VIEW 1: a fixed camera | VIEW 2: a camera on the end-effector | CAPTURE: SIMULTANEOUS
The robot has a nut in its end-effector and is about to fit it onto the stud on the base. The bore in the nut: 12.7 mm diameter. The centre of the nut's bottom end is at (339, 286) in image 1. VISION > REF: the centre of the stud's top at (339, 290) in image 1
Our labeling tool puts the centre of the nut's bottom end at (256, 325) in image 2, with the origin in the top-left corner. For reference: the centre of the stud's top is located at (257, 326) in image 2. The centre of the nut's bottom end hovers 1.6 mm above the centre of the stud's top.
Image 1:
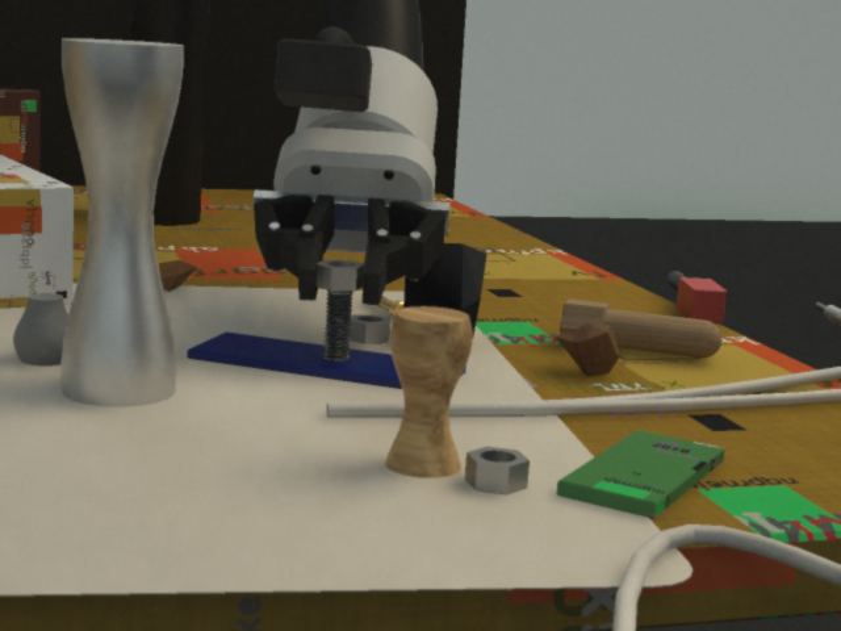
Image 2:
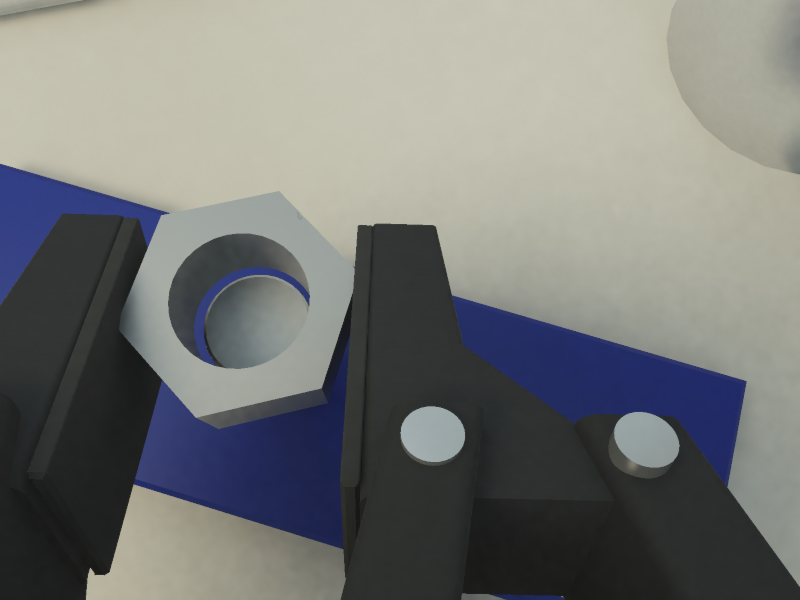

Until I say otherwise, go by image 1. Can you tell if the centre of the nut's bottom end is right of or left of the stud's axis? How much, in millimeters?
0 mm
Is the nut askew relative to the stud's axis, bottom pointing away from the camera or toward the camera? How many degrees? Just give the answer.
Away, 1.3°
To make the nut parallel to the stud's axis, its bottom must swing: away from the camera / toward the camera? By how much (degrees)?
Toward, 1.3°
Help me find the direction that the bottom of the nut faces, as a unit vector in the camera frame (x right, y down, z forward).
[-0.05, 0.97, 0.24]
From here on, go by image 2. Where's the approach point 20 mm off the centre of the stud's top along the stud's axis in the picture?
(217, 274)
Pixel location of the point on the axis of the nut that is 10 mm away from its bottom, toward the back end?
(239, 300)
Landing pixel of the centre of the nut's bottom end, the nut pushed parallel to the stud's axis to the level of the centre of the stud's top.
(258, 328)
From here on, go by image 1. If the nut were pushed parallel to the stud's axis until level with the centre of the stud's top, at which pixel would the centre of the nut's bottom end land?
(339, 290)
